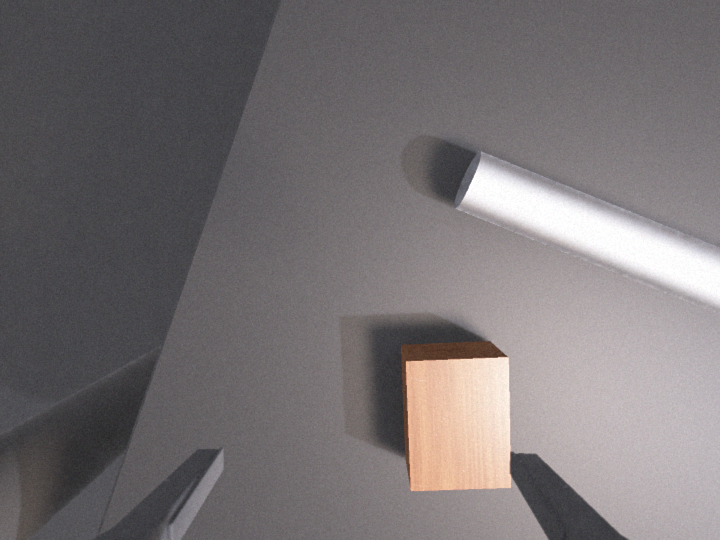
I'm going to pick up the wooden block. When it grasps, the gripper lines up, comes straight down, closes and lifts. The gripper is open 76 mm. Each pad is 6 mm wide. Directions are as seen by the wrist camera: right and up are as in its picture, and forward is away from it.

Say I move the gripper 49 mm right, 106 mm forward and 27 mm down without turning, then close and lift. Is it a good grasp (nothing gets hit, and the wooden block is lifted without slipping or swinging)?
No.

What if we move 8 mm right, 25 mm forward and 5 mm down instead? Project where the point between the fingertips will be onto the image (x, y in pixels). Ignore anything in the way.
(389, 442)

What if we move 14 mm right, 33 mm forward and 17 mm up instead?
(406, 368)

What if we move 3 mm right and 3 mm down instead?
(376, 472)

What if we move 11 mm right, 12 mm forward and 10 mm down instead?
(401, 475)

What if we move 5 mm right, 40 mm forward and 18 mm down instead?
(379, 463)

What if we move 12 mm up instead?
(365, 417)

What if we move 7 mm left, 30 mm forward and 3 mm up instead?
(344, 413)
